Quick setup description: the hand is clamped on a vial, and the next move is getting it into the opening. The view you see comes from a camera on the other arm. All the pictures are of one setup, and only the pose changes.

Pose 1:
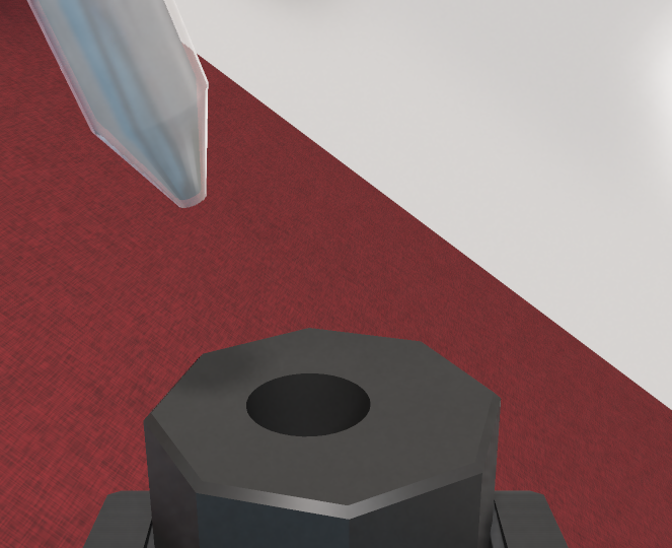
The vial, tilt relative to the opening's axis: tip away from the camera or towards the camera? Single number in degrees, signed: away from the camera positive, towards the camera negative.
8
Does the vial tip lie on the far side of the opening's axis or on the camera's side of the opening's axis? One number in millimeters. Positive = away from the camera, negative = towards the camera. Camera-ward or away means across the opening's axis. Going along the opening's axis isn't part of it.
-2.9
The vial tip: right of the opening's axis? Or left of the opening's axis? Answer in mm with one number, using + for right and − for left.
-11.5
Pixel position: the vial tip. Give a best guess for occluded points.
[192, 199]
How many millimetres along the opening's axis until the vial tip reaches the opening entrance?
25.7 mm

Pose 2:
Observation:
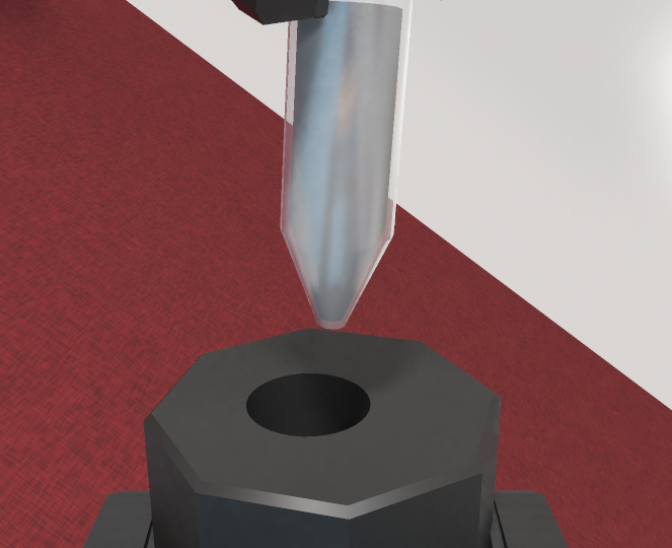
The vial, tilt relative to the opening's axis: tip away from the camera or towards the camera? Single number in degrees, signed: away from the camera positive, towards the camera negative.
-3
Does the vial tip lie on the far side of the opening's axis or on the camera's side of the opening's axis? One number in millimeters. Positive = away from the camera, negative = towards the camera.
-1.0
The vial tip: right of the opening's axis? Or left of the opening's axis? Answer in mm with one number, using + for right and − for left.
2.6
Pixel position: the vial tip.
[331, 323]
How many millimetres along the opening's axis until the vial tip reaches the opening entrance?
10.5 mm

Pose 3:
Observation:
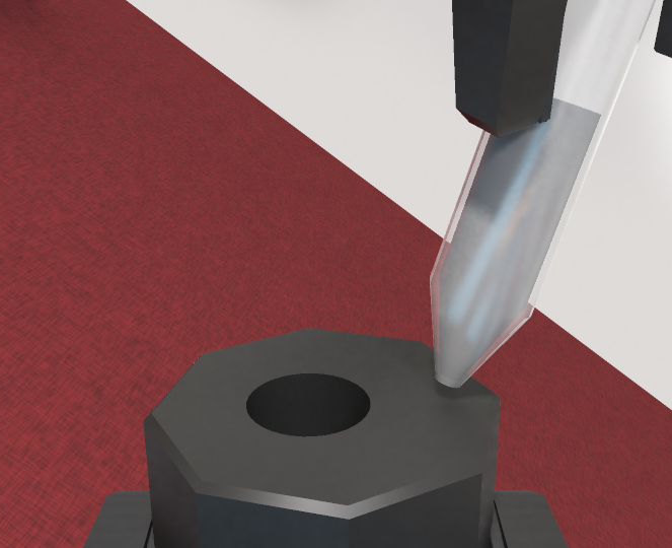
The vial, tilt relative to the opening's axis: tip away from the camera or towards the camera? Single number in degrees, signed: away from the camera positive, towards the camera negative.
-8
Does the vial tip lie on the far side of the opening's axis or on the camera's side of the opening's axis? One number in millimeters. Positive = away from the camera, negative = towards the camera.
2.3
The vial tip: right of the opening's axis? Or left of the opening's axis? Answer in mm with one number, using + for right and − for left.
15.9
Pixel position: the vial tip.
[447, 381]
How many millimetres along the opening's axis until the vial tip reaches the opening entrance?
1.9 mm
